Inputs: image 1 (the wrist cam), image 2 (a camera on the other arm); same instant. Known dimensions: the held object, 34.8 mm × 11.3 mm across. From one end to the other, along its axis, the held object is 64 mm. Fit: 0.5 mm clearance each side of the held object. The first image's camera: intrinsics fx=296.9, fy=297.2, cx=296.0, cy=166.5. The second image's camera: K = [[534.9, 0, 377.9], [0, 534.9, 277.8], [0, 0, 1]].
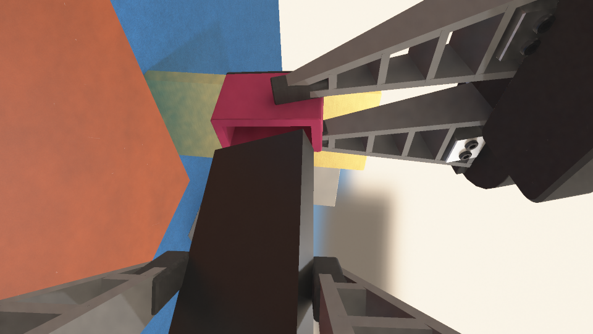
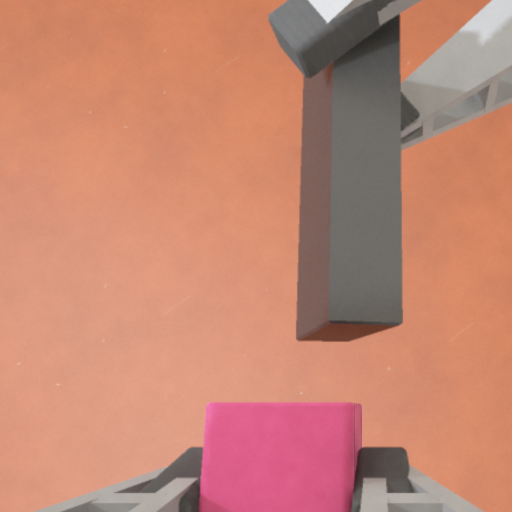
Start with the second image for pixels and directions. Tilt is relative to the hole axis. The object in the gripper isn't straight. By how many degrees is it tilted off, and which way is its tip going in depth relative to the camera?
2.4°, tip away from the camera
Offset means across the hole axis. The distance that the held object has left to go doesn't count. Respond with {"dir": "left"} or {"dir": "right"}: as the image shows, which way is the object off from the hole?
{"dir": "right"}
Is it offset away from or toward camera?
Toward
